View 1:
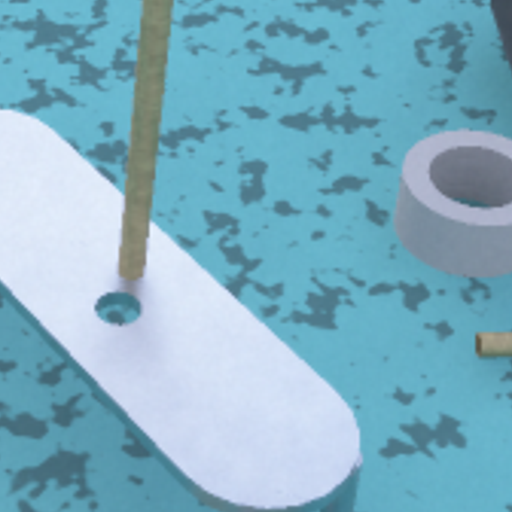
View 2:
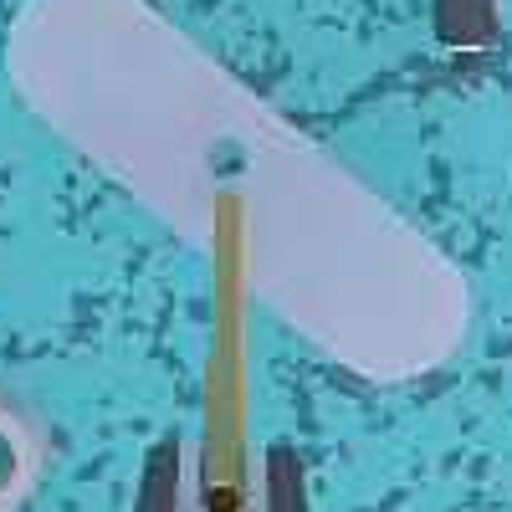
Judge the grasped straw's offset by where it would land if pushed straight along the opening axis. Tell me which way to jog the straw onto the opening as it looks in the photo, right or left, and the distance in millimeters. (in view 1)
Left, 1.8 millimeters

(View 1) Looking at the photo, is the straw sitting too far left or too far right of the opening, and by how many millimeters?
Too far right, 1.8 mm

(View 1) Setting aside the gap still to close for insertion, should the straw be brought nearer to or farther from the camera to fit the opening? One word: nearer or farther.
nearer

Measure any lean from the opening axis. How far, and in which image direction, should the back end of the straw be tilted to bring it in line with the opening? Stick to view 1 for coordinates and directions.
2° to the left

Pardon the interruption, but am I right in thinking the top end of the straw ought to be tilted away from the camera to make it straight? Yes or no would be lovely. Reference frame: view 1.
No
